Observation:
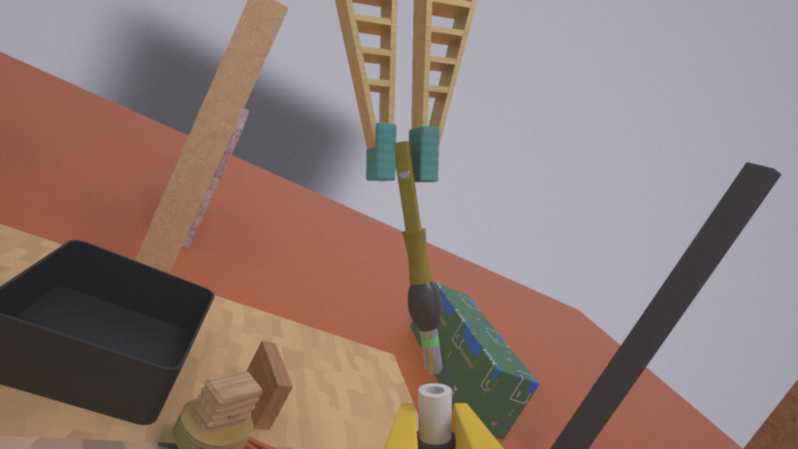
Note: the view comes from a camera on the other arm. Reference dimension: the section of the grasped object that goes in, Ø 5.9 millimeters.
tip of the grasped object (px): (434, 371)
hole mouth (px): (434, 390)
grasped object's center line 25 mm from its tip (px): (424, 300)
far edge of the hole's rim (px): (434, 386)
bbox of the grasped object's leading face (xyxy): [428, 368, 440, 374]
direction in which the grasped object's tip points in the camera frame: [0.15, 0.98, 0.11]
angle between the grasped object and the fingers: 10°
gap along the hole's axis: 7.8 mm
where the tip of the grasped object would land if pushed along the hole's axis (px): (434, 394)
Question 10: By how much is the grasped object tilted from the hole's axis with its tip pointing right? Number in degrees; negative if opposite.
8
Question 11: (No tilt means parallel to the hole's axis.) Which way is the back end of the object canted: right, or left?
It's canted left.
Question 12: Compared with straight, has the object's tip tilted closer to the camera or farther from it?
Farther from the camera.
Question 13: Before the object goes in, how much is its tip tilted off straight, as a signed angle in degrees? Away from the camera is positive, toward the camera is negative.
+3°
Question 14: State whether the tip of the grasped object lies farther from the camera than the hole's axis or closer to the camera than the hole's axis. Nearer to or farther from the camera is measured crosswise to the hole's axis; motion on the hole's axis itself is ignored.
closer
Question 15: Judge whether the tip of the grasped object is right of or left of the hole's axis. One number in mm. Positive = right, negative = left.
-0.1
